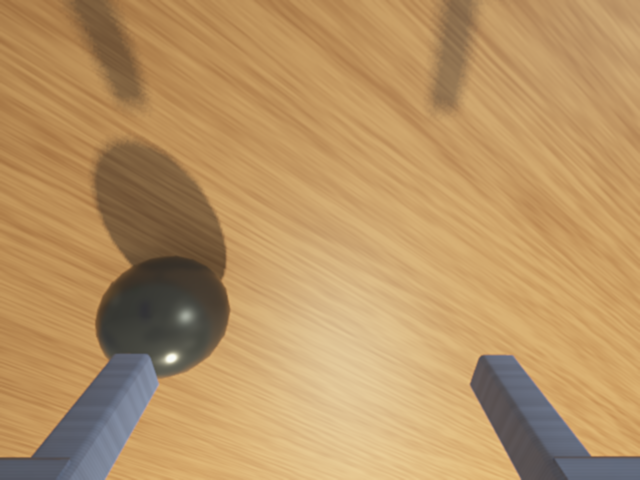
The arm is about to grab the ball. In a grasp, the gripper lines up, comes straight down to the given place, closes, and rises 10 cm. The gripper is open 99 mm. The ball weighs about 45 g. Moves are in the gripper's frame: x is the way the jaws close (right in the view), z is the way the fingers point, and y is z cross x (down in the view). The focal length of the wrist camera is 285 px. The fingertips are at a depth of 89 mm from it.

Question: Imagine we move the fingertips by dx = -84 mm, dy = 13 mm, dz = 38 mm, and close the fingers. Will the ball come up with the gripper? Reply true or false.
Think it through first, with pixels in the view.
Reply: Open fingertips: (16, 318) and (238, 319)
Their height above the table: 27 mm
Way in: clear.
The fingers overlap it by 25 mm from their tips.
Width at the pads: 51 mm
Once gripped, the pads press on it about 5° from head-on.
Weight: about 45 g
Center of mass: (169, 314), 2 mm horizontally from the middle of where it's gripped
The pads can hold that.
Answer: true

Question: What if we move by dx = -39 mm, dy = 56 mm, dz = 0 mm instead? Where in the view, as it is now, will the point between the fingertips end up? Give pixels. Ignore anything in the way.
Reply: (215, 470)

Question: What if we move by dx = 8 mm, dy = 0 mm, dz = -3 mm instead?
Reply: (342, 379)

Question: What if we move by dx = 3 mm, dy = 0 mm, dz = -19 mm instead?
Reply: (325, 431)

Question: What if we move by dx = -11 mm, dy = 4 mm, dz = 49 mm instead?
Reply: (293, 288)

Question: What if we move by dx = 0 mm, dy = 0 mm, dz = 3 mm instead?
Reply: (315, 362)

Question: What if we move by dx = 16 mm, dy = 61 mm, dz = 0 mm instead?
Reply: (353, 476)

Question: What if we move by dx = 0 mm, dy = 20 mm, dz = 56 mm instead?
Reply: (315, 306)

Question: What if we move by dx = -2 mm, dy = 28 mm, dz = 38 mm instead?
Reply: (311, 344)
